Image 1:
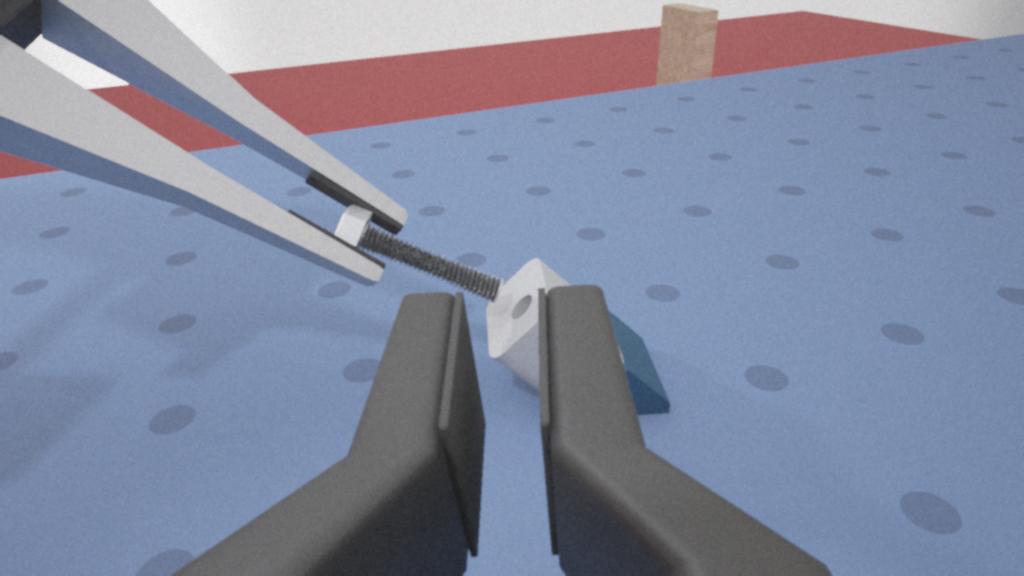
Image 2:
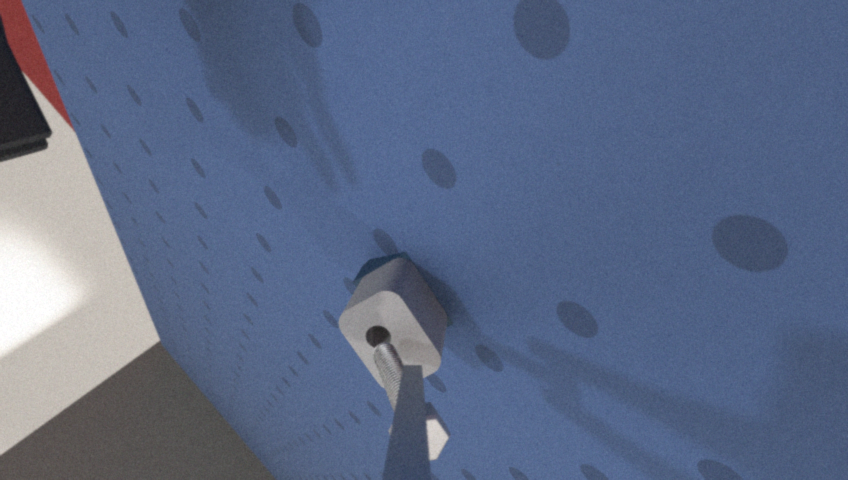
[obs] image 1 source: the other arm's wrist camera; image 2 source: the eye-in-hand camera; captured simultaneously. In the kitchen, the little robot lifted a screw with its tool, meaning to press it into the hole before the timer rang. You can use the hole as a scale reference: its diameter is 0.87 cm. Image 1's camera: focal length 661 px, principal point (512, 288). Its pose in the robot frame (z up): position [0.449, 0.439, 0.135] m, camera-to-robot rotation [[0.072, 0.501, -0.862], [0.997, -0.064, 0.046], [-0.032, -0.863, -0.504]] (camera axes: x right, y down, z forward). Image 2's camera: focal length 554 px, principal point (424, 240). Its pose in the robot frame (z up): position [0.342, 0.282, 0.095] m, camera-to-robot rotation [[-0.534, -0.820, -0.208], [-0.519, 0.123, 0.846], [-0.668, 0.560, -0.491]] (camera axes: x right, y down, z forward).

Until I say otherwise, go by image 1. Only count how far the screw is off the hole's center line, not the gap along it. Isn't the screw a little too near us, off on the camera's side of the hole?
No
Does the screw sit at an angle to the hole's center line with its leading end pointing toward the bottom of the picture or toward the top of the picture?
up
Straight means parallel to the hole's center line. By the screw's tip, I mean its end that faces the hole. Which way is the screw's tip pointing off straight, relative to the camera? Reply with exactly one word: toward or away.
toward
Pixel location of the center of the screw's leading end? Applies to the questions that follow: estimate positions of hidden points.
(498, 291)
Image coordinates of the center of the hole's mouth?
(521, 306)
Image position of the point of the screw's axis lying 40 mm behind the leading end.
(369, 238)
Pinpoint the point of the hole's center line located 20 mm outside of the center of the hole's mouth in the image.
(470, 267)
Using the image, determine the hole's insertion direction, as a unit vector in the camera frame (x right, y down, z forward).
[0.72, 0.57, 0.39]
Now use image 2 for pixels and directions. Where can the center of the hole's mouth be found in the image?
(378, 337)
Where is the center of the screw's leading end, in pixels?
(384, 353)
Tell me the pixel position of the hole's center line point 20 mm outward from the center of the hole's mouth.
(365, 369)
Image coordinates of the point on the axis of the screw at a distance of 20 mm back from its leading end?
(397, 383)
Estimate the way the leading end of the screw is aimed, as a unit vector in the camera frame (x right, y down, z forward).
[-0.26, -0.24, 0.94]
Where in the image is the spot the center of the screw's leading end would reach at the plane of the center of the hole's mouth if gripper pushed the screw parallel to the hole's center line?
(388, 342)
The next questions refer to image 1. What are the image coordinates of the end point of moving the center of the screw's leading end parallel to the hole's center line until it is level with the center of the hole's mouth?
(516, 305)
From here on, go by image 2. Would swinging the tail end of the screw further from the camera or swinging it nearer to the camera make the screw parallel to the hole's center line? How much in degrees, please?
further, 10.9 degrees
